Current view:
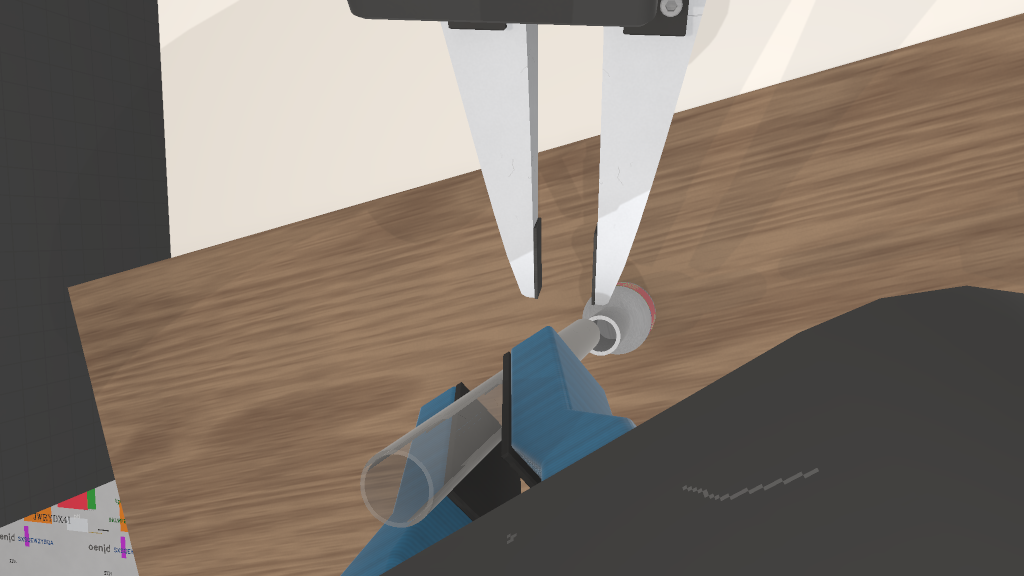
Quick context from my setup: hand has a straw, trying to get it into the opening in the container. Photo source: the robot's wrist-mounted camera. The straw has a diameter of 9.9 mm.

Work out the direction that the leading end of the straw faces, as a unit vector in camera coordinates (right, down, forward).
[0.26, -0.07, 0.96]
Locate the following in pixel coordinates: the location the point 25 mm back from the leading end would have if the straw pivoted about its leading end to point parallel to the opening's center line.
(569, 346)
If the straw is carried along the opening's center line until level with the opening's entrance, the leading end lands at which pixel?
(595, 325)
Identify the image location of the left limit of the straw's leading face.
(568, 333)
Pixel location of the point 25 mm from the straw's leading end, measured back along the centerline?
(569, 346)
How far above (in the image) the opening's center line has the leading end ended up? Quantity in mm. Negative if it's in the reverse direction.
3.6
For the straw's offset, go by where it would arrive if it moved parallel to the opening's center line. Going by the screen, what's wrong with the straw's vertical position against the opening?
It's high
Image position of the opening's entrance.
(600, 335)
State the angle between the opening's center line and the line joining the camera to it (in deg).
12
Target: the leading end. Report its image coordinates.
(584, 334)
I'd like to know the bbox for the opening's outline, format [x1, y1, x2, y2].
[584, 319, 616, 351]
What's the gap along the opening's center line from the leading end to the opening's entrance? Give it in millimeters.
Hard to tell from nearly end-on: roughly 12 to 38 mm. A side view would settle it.
